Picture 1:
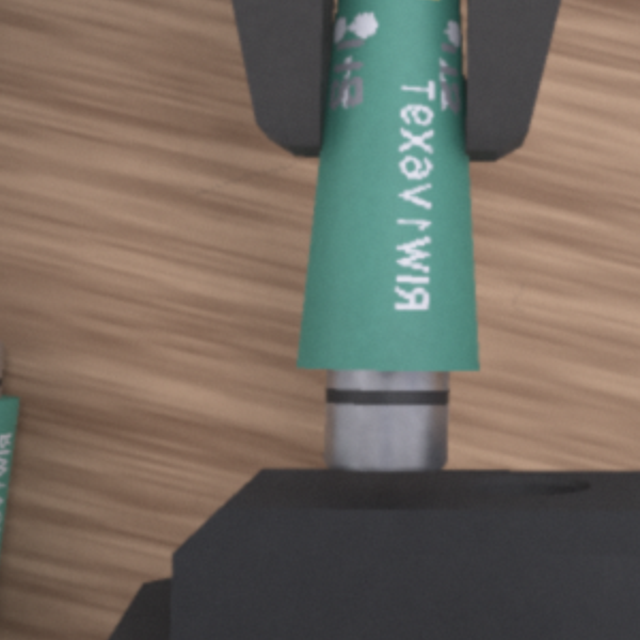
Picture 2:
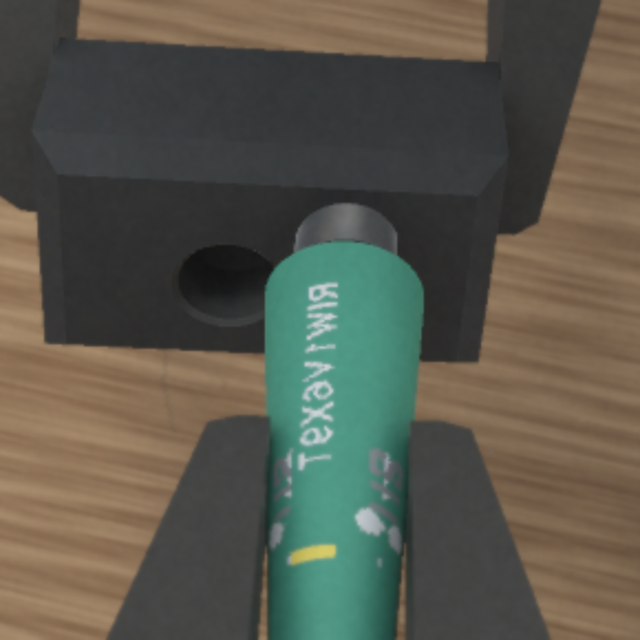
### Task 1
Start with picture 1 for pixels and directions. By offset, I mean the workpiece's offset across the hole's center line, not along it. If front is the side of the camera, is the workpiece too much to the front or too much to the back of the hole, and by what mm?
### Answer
Too much to the front, 8.0 mm.
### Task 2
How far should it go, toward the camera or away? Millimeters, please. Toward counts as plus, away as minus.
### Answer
-8.0 mm
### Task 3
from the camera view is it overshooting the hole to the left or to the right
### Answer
to the left
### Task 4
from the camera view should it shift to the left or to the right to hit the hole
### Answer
to the right
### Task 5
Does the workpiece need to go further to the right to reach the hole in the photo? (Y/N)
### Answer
Y
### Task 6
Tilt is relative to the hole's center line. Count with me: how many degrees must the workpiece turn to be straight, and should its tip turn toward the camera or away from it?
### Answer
3 degrees, away from the camera.
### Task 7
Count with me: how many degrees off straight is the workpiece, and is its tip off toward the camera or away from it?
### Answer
3 degrees, toward the camera.
